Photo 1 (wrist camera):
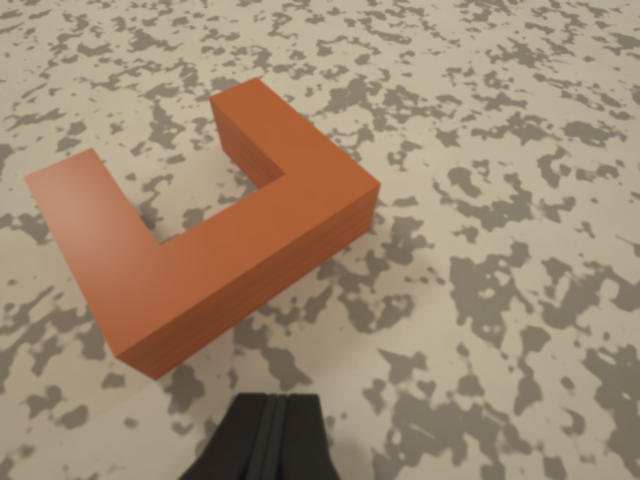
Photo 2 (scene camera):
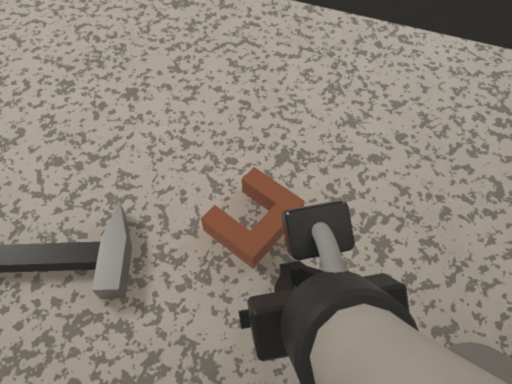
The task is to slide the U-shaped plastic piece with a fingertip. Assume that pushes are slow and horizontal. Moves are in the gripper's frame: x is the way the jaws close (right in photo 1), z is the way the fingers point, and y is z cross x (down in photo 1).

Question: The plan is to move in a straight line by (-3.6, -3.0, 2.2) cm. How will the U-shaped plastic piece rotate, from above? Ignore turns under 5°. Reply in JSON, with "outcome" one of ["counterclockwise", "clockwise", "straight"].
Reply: {"outcome": "clockwise"}

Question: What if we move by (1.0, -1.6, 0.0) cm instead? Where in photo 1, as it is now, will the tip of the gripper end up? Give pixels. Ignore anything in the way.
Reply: (317, 366)
